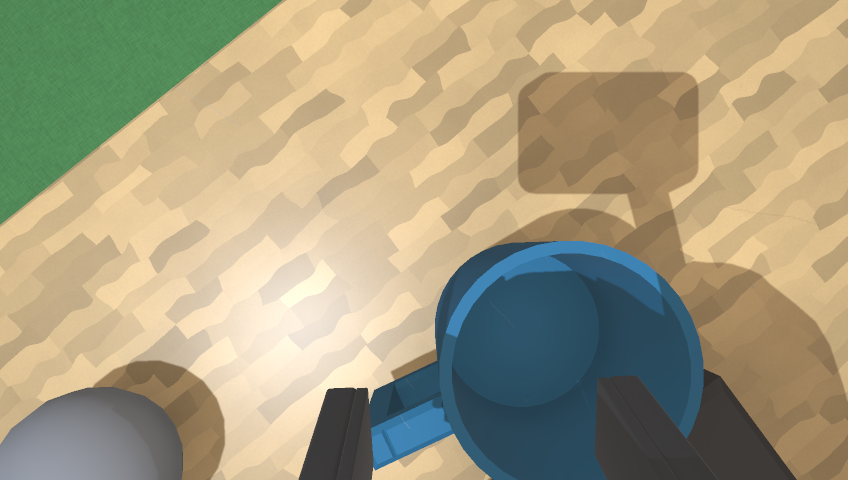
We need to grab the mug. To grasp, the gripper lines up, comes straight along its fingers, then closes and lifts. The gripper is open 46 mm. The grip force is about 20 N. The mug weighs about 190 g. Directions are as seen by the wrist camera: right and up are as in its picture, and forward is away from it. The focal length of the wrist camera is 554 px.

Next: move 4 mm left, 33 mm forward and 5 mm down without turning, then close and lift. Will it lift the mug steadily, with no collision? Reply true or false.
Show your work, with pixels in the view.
Open fingertips: (368, 402) and (541, 395)
Their height above the table: 91 mm
Way in: clear.
Between the pads: nothing. They close 4 mm short of it.
Answer: false

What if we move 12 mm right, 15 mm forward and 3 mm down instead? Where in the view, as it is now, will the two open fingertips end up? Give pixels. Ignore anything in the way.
(430, 417) and (628, 409)

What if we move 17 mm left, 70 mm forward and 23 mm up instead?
(339, 286) and (478, 280)

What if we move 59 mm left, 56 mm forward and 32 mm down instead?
(195, 469) and (345, 462)
